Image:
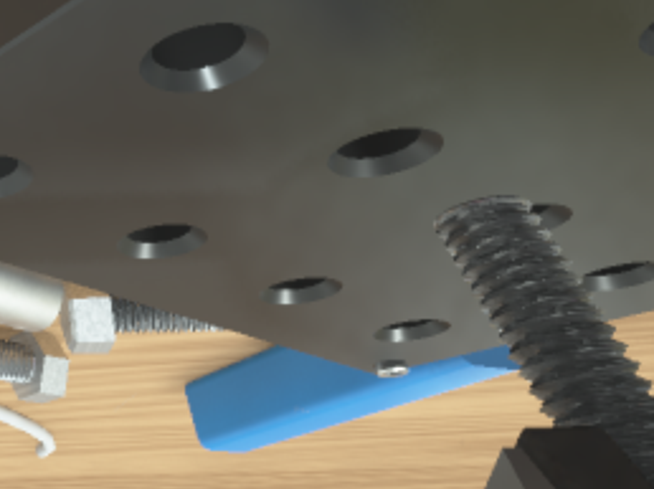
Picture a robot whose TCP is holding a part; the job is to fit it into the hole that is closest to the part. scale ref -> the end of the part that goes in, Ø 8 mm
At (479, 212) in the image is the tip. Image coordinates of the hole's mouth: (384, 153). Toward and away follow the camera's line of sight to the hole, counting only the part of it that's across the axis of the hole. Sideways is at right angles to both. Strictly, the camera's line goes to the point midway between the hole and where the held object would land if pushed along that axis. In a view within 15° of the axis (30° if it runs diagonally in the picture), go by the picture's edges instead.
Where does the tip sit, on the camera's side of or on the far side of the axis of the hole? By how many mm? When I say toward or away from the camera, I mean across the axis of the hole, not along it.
7.3 mm to the camera's side
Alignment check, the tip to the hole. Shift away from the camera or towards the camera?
away
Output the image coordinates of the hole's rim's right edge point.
(427, 142)
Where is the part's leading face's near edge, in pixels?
(473, 199)
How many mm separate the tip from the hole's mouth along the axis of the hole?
10.2 mm
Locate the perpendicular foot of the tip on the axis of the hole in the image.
(435, 250)
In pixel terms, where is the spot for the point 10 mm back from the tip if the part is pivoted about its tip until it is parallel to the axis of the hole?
(549, 332)
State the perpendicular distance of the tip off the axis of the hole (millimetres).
8.8
